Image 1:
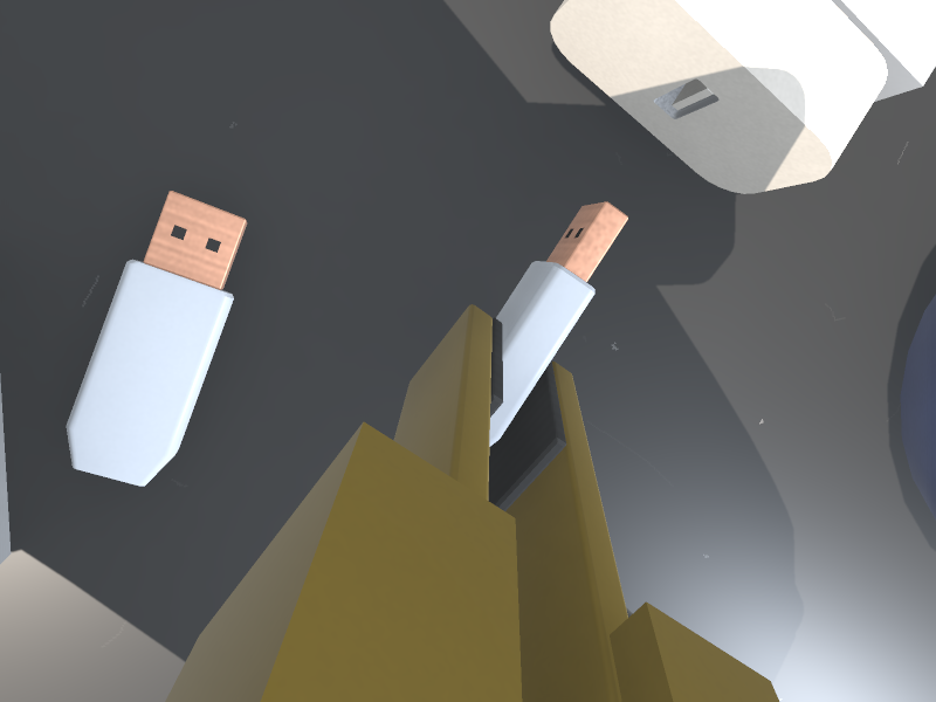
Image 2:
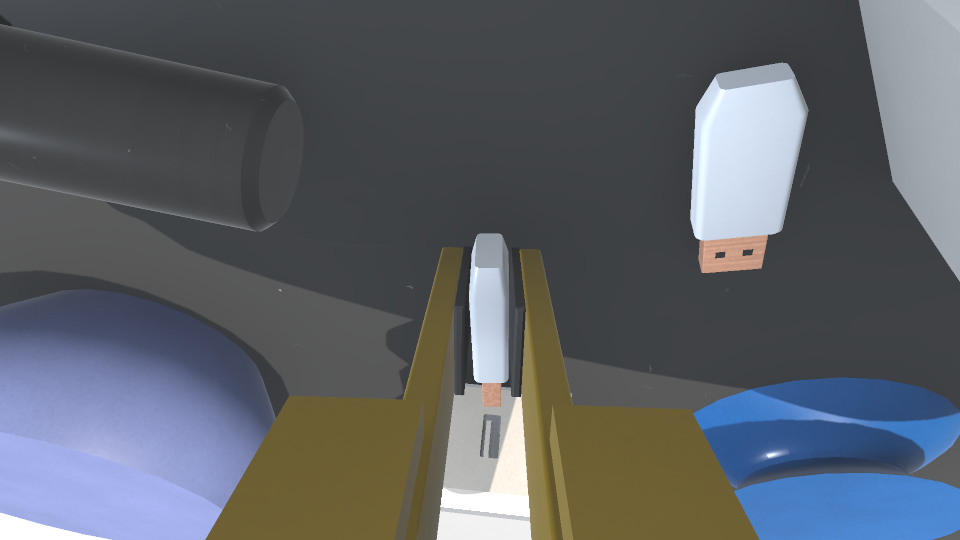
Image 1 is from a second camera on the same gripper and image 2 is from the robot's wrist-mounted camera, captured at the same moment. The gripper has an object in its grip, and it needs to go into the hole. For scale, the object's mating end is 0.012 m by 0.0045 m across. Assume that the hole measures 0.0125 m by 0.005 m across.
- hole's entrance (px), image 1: [684, 100]
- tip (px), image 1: [605, 210]
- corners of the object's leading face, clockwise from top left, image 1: [582, 204], [606, 200], [630, 217], [603, 220]
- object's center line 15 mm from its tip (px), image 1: [553, 290]
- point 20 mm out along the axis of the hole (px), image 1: [616, 204]
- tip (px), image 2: [492, 387]
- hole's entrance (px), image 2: [490, 435]
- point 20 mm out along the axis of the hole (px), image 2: [492, 401]
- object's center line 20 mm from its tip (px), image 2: [491, 334]
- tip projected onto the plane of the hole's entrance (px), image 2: [491, 423]
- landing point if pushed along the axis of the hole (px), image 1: [672, 107]
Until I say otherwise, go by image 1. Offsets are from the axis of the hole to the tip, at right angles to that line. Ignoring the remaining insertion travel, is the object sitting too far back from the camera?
Yes.
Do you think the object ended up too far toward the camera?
No
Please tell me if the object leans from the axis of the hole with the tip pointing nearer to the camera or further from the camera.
nearer
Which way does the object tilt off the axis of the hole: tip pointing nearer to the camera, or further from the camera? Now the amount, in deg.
7 degrees nearer
